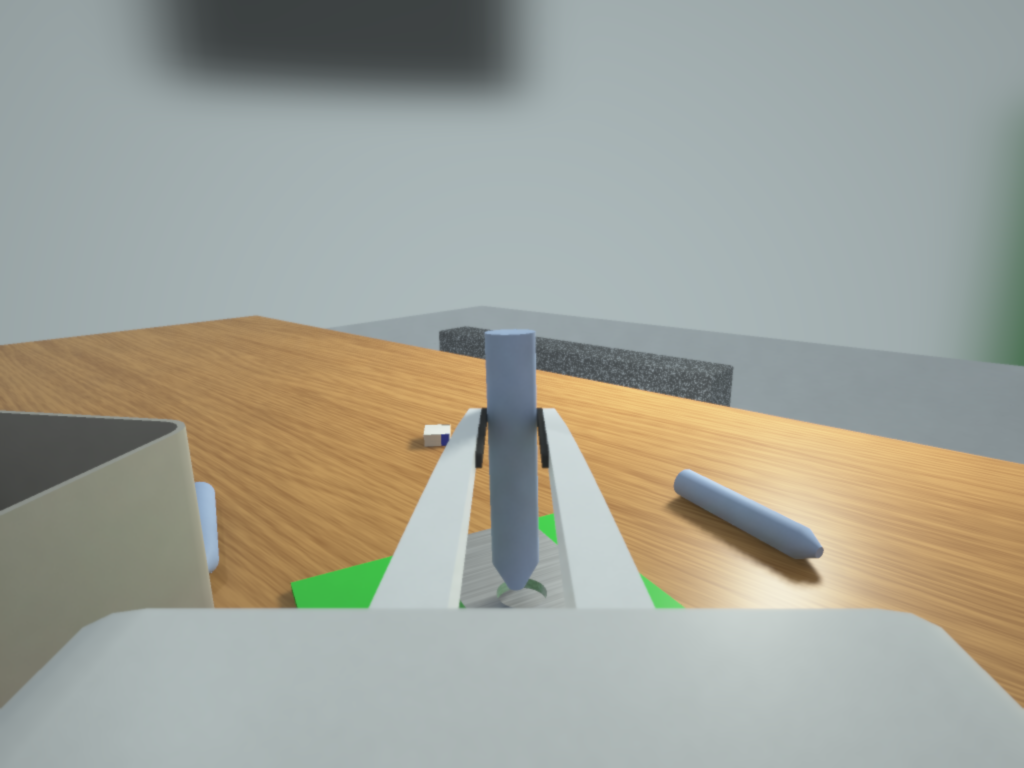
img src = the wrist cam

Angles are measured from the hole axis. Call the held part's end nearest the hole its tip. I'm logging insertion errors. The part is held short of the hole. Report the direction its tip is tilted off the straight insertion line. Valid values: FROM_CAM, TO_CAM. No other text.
TO_CAM

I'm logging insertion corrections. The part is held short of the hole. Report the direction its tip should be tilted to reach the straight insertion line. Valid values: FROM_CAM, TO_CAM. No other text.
FROM_CAM

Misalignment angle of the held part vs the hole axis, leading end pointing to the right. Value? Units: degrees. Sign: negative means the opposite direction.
1

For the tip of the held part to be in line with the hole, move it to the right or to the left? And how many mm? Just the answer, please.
1.8 mm right

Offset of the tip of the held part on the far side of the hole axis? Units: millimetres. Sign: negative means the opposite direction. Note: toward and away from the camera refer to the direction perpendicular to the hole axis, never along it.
0.9

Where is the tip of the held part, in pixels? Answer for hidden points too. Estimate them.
(516,586)

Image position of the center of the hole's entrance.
(521,592)

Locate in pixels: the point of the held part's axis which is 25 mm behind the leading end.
(514,514)

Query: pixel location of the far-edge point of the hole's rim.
(521,578)

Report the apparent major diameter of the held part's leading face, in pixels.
16

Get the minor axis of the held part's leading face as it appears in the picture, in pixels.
9

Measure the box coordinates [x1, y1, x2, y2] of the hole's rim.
[496, 578, 546, 608]

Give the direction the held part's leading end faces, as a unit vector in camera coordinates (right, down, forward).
[0.02, 0.98, 0.19]

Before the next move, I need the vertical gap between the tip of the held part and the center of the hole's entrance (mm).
1.9

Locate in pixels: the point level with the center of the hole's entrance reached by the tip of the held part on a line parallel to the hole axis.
(516,591)

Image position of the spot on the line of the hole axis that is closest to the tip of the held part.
(521,587)

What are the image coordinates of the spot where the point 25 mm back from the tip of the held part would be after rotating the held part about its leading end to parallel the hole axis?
(515,516)
